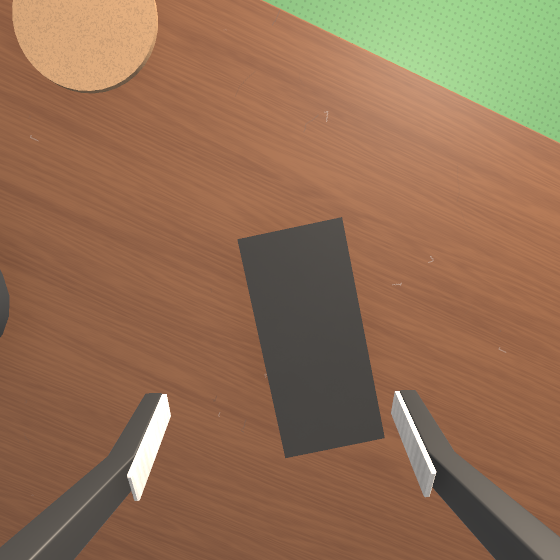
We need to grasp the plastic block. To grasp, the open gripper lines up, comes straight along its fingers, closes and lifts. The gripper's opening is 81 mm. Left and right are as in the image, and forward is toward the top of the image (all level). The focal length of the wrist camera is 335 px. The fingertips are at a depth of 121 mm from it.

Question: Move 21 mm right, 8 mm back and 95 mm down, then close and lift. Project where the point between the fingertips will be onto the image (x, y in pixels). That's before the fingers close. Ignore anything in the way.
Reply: (312, 350)

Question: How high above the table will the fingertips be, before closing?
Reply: 45 mm

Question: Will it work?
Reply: Yes

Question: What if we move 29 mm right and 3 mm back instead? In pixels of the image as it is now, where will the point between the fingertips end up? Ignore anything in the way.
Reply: (361, 411)
